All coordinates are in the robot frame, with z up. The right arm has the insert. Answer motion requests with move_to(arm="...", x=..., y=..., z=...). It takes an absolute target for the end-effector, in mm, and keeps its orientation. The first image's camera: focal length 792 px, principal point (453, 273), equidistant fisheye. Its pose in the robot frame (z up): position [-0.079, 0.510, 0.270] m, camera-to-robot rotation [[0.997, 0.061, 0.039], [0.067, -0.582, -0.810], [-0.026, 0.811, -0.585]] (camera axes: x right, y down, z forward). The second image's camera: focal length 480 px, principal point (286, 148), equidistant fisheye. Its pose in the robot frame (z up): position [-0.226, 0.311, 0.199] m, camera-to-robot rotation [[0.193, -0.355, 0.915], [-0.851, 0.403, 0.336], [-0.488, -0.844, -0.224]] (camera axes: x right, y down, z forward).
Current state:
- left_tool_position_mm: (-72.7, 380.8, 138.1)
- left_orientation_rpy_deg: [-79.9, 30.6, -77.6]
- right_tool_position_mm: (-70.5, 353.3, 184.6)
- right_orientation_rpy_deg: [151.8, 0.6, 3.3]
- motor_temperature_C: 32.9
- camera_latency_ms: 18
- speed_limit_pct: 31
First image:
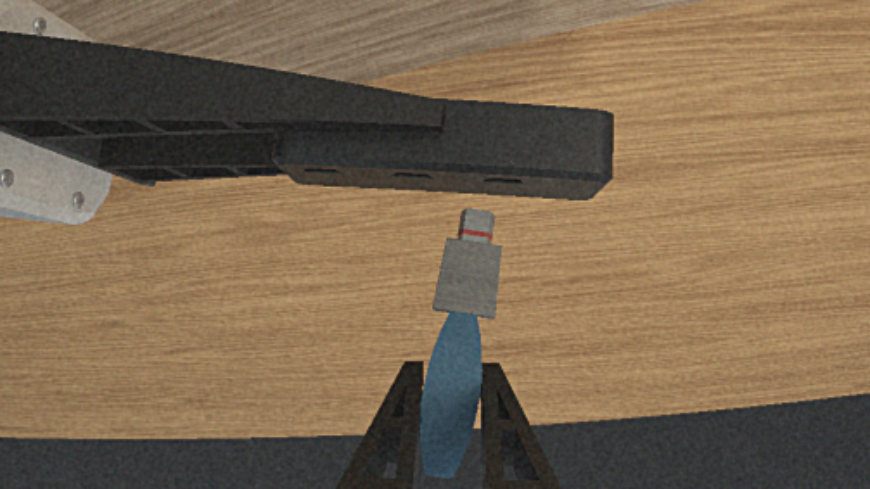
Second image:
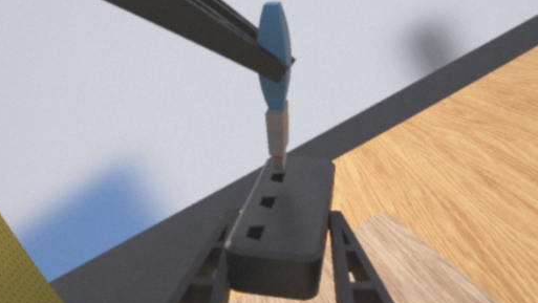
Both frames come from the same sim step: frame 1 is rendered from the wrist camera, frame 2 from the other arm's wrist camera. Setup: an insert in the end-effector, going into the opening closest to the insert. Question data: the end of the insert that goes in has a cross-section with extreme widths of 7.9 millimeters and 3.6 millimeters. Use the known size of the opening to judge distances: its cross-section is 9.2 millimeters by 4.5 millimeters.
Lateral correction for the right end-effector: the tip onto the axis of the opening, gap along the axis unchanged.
move_to(arm="right", x=-65.3, y=354.9, z=185.6)
